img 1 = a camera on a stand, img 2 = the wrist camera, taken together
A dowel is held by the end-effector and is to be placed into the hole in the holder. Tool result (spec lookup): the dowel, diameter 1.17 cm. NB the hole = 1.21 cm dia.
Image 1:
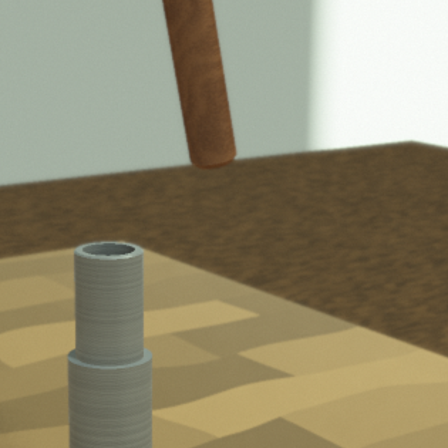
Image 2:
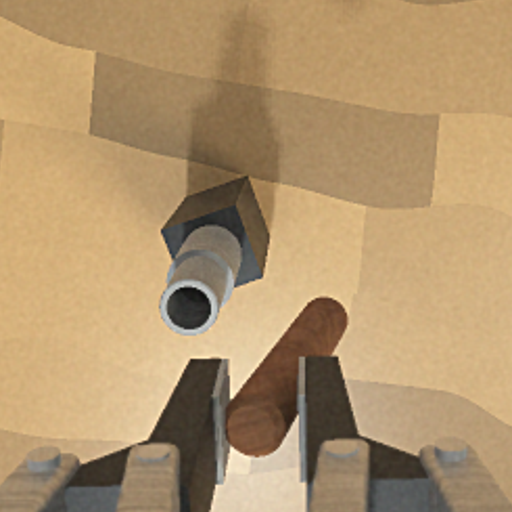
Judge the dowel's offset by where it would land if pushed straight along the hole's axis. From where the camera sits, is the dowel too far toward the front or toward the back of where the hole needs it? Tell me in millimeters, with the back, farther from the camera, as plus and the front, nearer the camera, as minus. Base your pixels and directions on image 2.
-9.1 mm
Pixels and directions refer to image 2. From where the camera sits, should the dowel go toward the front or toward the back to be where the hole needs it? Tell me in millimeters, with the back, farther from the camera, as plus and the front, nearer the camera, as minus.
+9.1 mm
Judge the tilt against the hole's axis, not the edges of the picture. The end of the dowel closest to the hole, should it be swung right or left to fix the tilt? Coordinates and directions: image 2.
It should be swung left.
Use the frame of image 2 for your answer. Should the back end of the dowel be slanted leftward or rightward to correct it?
It should be slanted rightward.
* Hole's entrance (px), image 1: (108, 249)
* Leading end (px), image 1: (214, 163)
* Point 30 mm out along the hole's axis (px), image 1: (107, 118)
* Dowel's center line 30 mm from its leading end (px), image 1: (194, 43)
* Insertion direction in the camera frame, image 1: [-0.01, 0.96, 0.30]
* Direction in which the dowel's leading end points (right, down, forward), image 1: [0.16, 0.90, 0.41]
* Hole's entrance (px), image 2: (188, 308)
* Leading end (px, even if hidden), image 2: (326, 317)
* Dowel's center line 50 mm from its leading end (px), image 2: (277, 389)
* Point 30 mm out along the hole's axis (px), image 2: (172, 347)
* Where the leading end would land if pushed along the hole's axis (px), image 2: (324, 299)
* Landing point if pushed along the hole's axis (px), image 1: (213, 224)
